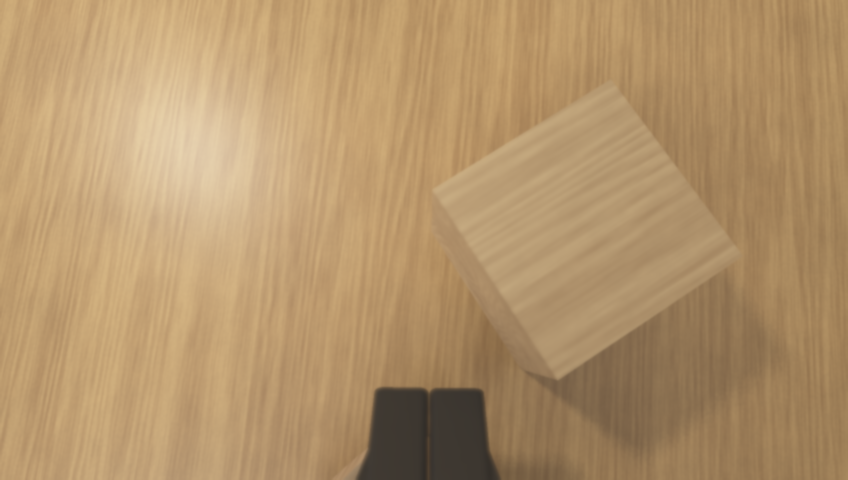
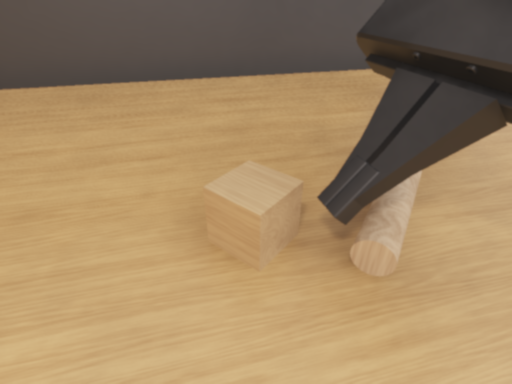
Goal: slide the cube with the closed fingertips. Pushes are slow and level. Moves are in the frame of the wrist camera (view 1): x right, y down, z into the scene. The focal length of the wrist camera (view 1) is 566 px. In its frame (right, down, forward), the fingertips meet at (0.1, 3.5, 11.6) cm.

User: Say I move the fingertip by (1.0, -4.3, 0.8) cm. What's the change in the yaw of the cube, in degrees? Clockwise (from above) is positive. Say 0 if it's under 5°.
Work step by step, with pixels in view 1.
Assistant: The push goes from (428, 408) to (474, 199).
In view 1, it goes mostly up.
The center of mass is at (560, 241). Projected to the push's height, it's at (576, 229).
The push's line passes left of the center of mass.
Pushing up, left of the center of mass, turns it clockwise.
Answer: 28

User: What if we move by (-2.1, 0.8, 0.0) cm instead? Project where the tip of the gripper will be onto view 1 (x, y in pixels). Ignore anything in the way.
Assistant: (324, 449)

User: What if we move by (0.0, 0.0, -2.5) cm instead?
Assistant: (430, 455)

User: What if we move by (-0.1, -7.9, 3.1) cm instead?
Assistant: (422, 68)
